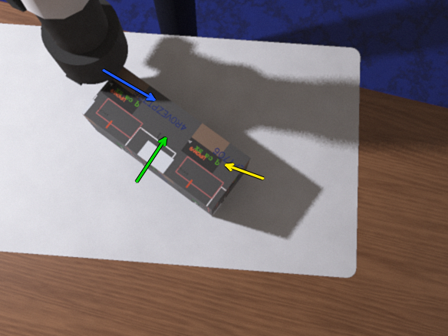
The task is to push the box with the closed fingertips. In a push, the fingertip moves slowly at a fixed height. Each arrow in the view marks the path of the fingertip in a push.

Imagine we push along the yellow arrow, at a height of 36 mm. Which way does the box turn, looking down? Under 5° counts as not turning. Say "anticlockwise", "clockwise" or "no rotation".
no rotation

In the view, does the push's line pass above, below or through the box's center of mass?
Through it

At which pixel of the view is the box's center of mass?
(168, 143)

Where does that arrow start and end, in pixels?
From (263, 178) to (226, 165)
